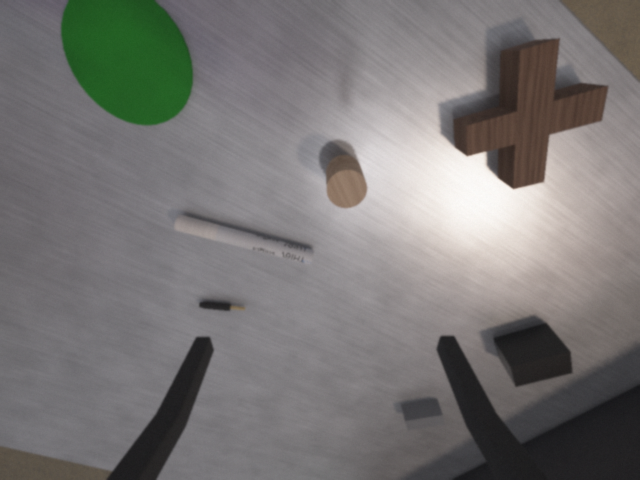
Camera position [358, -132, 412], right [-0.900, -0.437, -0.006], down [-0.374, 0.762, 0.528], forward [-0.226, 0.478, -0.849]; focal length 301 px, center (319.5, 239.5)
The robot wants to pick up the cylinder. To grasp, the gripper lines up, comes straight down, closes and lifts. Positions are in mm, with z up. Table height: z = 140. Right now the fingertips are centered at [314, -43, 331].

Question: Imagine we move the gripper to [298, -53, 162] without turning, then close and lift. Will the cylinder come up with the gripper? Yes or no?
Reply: Yes

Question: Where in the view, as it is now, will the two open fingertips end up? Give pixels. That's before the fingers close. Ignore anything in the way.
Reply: [292, 183] and [396, 182]

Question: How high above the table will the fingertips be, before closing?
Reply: 22 mm

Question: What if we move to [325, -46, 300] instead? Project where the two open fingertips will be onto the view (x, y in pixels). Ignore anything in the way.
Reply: [212, 279] and [403, 278]

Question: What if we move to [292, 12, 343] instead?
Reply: [219, 447] and [411, 447]
